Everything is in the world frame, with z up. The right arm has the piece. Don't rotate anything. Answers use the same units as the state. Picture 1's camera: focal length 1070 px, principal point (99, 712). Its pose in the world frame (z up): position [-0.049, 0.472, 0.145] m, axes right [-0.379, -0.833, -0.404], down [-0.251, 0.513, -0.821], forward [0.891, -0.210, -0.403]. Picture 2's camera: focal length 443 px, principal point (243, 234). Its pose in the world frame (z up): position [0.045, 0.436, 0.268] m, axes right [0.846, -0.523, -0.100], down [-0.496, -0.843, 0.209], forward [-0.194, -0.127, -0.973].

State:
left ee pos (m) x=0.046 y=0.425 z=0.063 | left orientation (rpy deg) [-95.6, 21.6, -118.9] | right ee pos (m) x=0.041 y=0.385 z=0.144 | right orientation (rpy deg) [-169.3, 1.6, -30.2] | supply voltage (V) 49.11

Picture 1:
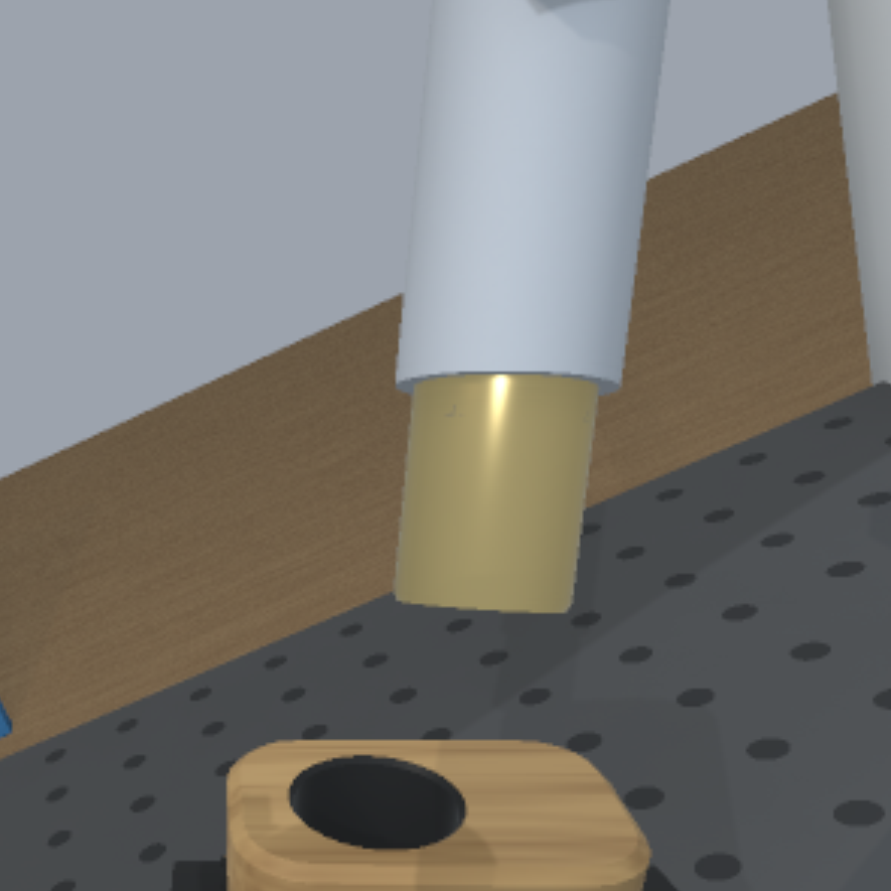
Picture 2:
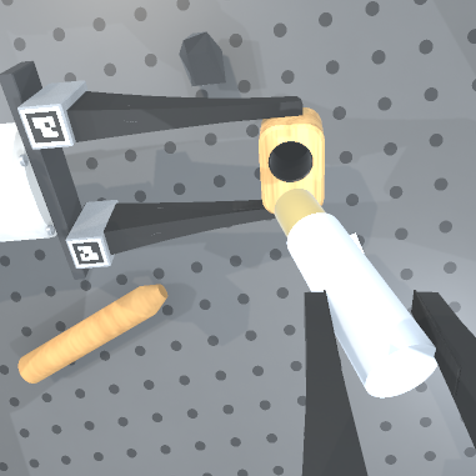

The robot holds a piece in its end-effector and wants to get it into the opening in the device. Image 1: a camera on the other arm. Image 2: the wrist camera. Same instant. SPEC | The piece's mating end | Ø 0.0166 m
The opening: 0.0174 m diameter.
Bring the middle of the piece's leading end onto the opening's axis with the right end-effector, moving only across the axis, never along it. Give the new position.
x=0.044 y=0.392 z=0.147
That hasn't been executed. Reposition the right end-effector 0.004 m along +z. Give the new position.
x=0.041 y=0.385 z=0.148
